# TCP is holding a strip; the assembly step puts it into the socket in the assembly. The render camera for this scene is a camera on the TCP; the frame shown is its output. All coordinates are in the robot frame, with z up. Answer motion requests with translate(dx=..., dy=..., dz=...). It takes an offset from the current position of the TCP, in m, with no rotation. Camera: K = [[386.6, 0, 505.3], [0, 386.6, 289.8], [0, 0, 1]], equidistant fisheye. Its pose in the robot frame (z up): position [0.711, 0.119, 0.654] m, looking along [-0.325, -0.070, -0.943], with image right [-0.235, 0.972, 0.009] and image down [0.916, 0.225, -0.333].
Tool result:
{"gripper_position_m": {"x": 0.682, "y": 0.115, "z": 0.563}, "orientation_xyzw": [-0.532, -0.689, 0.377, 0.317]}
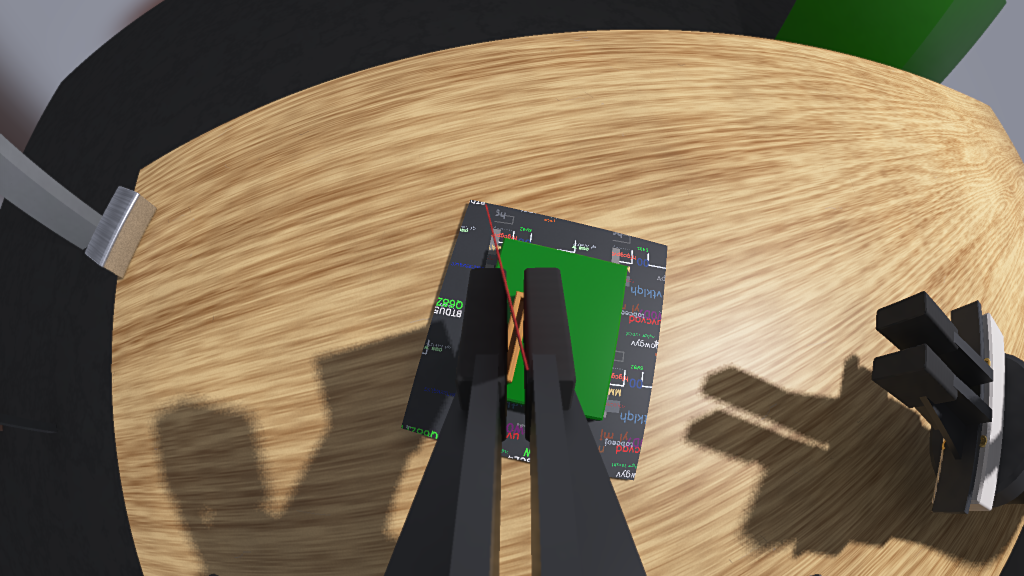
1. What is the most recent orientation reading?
[-0.532, -0.689, 0.377, 0.317]
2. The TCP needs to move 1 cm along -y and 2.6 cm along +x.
translate(dx=0.026, dy=-0.010, dz=0.000)
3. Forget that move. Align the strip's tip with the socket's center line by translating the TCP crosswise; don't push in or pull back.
translate(dx=0.000, dy=0.000, dz=0.000)
